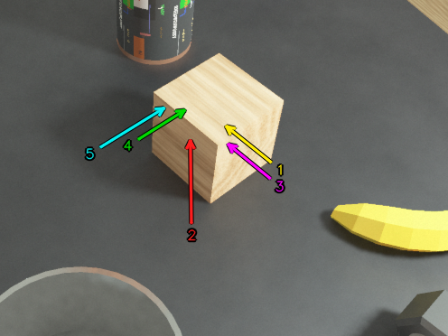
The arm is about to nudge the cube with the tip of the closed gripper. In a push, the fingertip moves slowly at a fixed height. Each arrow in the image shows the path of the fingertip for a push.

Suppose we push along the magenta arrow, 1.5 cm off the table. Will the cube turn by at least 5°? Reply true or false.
true
